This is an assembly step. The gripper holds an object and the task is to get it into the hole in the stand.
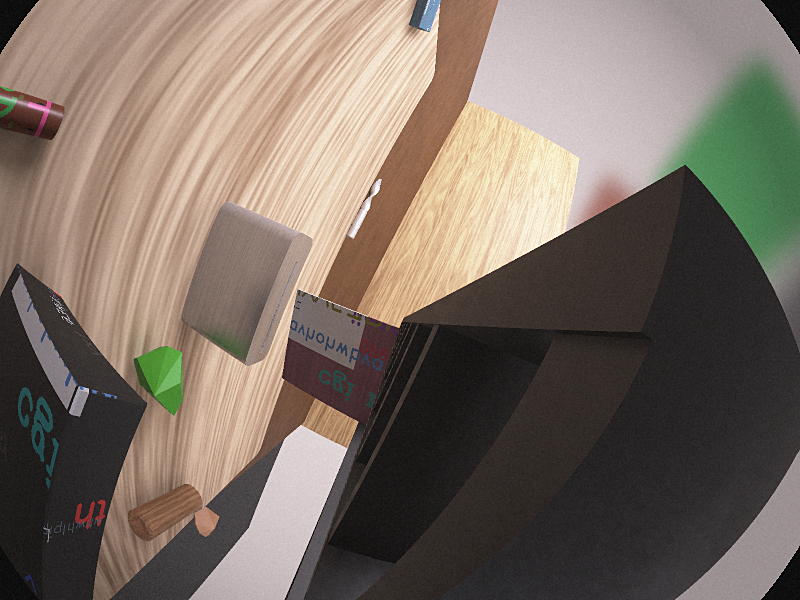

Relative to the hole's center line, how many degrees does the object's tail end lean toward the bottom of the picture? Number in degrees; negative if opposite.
-1

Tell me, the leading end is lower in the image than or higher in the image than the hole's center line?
lower

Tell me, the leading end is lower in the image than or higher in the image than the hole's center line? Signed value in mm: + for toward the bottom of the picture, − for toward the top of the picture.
10.1

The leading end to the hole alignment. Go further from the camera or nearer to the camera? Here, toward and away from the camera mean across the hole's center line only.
nearer

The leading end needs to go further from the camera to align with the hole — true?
no

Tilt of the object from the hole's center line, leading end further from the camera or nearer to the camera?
further

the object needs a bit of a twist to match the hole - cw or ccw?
cw

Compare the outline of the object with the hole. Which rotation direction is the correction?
Clockwise

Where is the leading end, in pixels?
[288, 335]

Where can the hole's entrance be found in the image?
[277, 308]

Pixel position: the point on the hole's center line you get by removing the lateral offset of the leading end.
[294, 317]

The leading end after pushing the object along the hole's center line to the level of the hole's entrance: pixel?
[272, 326]
